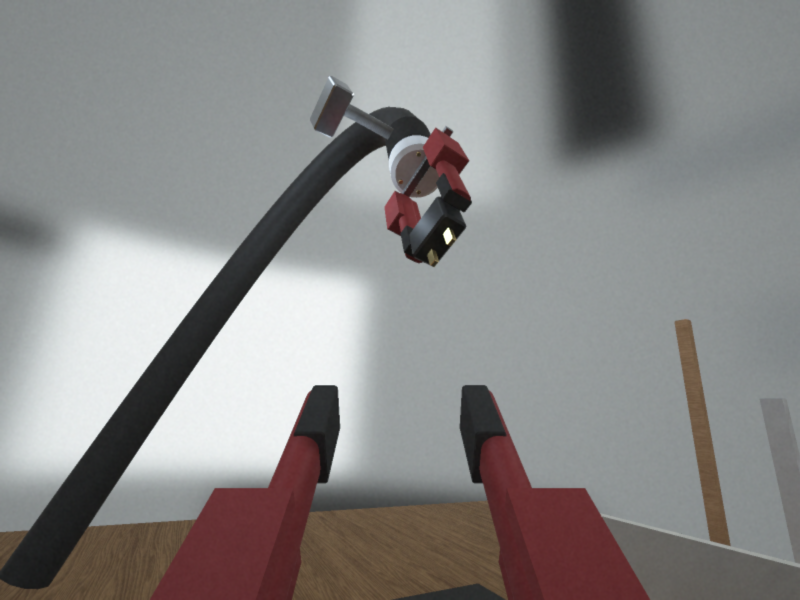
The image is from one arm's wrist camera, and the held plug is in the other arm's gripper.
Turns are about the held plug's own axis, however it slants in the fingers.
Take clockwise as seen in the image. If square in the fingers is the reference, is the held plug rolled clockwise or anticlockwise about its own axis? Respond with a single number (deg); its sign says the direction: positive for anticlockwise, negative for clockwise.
0
